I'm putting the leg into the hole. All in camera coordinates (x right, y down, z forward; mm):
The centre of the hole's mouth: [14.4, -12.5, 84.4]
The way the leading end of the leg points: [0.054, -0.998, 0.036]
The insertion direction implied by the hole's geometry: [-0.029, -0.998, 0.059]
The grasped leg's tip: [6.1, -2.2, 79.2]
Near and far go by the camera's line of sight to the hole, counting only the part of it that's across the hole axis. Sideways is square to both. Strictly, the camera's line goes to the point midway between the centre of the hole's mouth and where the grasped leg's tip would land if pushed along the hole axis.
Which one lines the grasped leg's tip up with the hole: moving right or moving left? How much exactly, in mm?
7.9 mm right
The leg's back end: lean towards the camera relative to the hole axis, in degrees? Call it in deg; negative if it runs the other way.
-1
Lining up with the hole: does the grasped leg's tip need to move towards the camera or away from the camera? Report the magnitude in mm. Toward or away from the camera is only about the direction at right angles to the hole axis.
5.7 mm away
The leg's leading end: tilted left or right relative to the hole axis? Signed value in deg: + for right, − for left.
5
